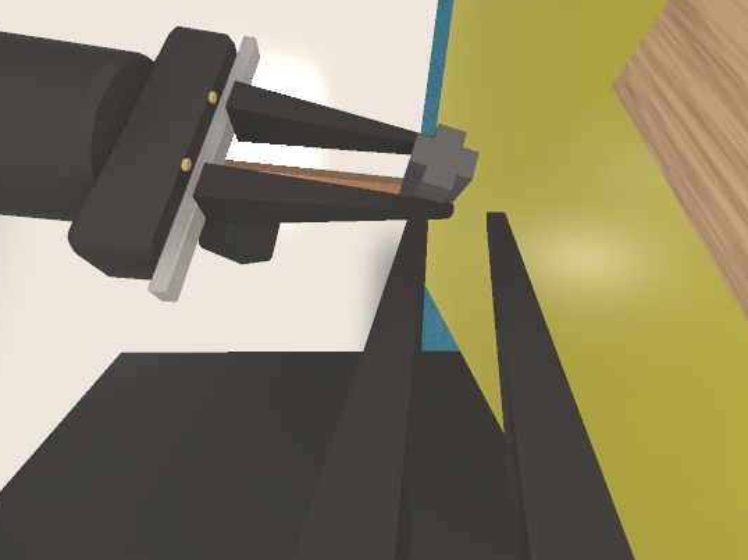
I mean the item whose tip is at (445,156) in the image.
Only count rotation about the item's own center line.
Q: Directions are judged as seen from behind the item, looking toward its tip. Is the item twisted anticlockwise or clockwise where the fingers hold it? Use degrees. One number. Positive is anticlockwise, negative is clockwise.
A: 9.9

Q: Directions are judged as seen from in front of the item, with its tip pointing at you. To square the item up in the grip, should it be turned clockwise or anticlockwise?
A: Anticlockwise

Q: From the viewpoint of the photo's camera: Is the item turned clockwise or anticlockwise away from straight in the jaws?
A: Clockwise
